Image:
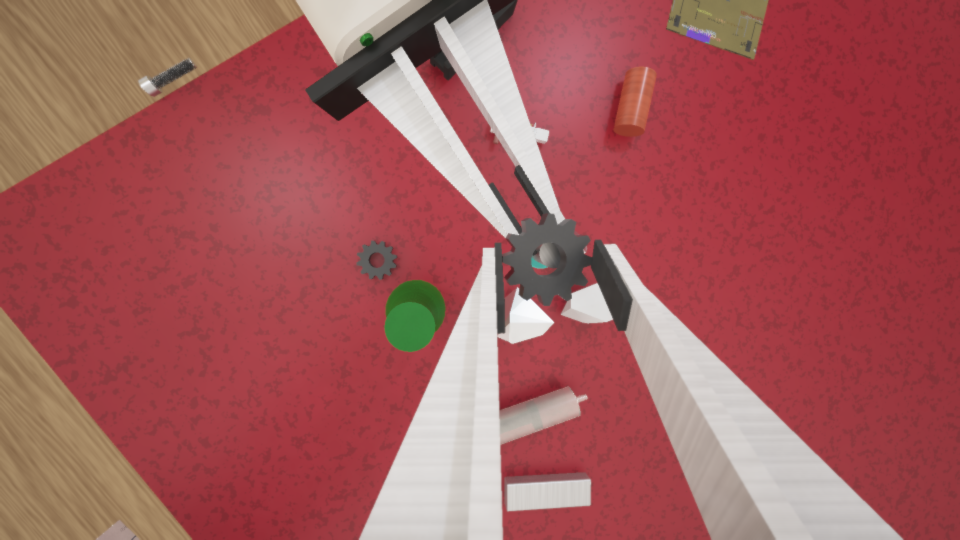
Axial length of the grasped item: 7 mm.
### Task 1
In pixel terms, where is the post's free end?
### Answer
[554, 253]
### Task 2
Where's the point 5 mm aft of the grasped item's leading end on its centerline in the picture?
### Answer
[547, 259]
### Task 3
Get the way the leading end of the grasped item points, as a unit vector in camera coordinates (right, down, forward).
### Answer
[-0.09, -0.13, 0.99]
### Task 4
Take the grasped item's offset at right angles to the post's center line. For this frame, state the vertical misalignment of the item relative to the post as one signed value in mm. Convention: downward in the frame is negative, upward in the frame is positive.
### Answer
-1 mm
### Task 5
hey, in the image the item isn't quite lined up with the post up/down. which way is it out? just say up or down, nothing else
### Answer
down
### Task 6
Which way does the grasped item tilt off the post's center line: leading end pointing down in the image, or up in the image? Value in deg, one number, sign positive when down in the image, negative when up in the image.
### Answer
-3
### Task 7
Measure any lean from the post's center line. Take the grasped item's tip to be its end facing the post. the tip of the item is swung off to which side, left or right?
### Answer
left
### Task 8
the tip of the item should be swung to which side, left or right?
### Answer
right
